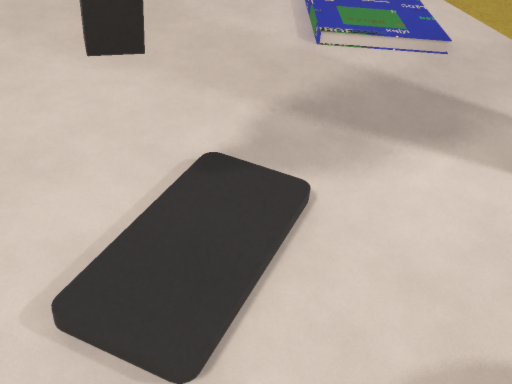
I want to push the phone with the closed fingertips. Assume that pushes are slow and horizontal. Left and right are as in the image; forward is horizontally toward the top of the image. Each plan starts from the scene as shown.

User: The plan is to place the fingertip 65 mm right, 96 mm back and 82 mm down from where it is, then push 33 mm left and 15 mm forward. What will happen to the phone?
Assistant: It slides, and turns clockwise by about 20° (seen from above).

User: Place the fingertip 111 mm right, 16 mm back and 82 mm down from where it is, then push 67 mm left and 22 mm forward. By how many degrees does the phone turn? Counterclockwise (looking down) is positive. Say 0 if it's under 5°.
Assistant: 37

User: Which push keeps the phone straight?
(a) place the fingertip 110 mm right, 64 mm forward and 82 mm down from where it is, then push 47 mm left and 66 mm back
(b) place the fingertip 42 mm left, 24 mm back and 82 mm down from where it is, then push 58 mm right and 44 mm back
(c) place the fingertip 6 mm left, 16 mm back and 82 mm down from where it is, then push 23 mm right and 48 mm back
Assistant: (a)

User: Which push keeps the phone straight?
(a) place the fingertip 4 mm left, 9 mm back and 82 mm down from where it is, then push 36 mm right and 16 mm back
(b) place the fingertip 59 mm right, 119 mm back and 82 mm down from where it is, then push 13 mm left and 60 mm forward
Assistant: (a)

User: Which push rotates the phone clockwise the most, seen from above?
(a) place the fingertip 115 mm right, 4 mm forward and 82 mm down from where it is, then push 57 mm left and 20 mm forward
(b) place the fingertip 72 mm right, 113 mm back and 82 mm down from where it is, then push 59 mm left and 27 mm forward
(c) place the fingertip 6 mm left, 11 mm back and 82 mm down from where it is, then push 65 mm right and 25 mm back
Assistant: (b)

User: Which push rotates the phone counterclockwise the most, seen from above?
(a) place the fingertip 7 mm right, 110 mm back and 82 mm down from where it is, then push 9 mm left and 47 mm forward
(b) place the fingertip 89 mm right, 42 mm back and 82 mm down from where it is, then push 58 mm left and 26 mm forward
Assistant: (b)

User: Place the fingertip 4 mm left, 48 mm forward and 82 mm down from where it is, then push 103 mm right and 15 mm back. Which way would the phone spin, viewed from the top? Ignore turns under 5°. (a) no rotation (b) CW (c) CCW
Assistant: b

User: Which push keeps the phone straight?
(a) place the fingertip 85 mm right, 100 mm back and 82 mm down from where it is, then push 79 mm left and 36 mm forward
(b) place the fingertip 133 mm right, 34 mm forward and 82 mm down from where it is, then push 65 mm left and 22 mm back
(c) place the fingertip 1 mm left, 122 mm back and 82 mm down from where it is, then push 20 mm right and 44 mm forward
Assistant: (c)
